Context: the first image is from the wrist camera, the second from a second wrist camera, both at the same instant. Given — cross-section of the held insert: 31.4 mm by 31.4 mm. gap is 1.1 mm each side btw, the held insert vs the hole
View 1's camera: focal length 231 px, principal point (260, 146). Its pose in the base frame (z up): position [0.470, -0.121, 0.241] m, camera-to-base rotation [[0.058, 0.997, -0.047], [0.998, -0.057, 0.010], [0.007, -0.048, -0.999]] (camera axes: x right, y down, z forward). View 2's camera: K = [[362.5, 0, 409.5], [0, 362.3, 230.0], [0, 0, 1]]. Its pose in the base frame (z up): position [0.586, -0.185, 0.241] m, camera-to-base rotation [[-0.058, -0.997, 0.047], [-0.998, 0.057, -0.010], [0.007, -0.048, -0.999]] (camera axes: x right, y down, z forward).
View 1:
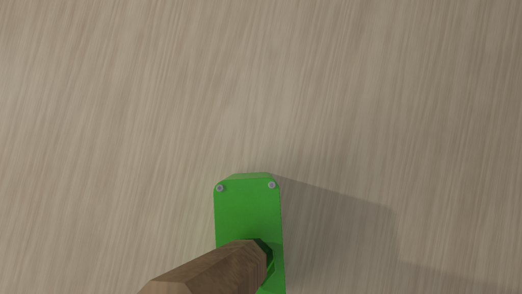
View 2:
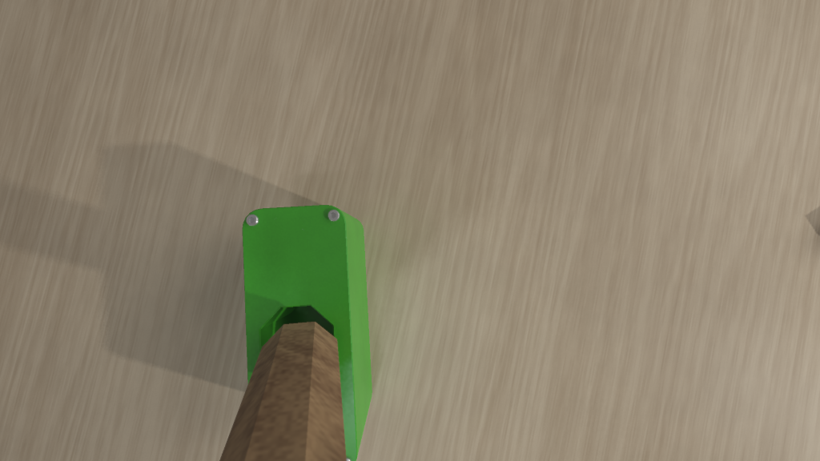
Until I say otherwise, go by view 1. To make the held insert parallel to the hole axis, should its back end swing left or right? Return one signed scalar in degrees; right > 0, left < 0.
14

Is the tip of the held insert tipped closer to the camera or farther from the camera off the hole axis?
farther

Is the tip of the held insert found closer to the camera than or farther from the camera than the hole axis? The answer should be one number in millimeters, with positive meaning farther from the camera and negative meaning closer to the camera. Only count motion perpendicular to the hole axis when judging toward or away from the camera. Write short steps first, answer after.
View 1: tip at (243, 263), hole at (251, 262)
View 2: tip at (301, 357), hole at (296, 343)
Let g be the gap along the axis, d the offset away from view 1's camera, and s the offset to the right in view 1
s ≈ -5.2 mm
In view 1 it looks 1.0 mm out along the axis: 0.41 g + 0.91 d + 0.03 s = 1.0
In view 2 it looks 2.3 mm out along the axis: 0.37 g - 0.68 d + 0.63 s = 2.3
Solving: g = 9.5 mm, d = -3.0 mm
Answer: -3.0

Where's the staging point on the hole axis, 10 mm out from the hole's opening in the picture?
(251, 269)

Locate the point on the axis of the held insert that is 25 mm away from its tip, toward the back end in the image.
(231, 274)

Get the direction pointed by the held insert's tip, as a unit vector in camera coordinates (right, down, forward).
[0.21, 0.23, 0.95]

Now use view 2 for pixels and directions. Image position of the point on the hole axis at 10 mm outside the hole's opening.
(289, 349)

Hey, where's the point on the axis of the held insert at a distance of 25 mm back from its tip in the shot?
(296, 388)

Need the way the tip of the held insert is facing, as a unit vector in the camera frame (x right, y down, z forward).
[-0.23, -0.14, 0.96]

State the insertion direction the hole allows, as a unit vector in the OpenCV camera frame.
[-0.01, 0.05, 1.00]

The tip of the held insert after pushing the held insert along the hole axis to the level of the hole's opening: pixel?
(307, 350)

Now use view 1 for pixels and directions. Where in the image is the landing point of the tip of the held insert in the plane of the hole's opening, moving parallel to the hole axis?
(244, 257)
